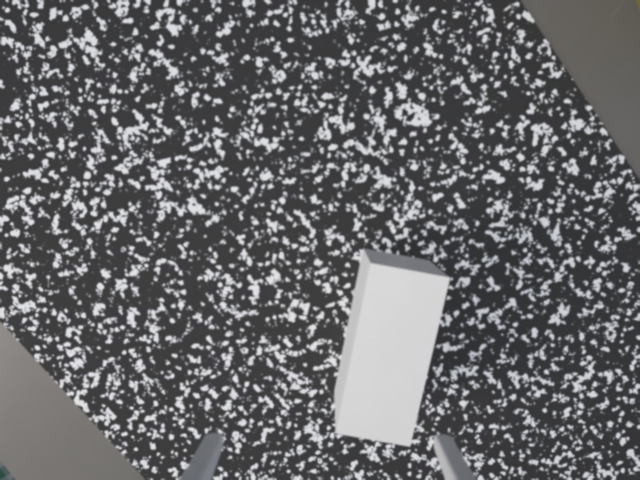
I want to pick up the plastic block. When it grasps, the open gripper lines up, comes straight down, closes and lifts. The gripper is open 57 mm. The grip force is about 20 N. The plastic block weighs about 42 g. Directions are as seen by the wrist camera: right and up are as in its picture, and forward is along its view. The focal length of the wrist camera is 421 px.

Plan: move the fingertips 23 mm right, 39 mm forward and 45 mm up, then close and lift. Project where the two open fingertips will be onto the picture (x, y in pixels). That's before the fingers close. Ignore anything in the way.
(311, 264) and (468, 264)

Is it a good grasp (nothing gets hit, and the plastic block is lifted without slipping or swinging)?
Yes

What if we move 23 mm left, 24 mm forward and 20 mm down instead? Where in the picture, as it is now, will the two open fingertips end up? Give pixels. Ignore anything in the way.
(170, 466) and (344, 467)

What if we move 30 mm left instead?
(111, 440) and (321, 441)

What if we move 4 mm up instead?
(222, 423) and (434, 425)
